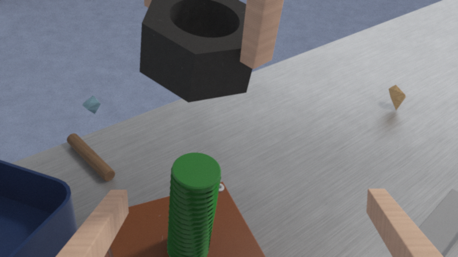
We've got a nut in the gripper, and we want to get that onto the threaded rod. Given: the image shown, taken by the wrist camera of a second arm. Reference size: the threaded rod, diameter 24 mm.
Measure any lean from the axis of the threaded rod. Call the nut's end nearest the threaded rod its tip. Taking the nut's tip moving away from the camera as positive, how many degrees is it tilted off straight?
2°
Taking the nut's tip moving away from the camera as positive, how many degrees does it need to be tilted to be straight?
-2°
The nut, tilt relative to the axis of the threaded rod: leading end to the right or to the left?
left
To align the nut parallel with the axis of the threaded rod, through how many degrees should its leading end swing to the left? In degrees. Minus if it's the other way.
-3
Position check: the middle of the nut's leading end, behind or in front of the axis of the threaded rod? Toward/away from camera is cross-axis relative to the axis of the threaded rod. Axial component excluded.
in front
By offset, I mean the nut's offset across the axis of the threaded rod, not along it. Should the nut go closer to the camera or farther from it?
Farther
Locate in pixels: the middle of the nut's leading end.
(197, 64)
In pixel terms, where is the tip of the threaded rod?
(196, 169)
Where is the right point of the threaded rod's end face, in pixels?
(219, 171)
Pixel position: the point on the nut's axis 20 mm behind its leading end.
(204, 18)
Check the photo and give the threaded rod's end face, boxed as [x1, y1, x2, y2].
[173, 152, 219, 186]
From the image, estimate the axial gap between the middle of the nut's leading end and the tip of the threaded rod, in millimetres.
61.3 mm
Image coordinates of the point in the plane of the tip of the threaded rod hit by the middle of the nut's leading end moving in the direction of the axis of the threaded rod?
(187, 174)
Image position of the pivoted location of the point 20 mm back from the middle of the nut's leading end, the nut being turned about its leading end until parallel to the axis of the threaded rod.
(202, 16)
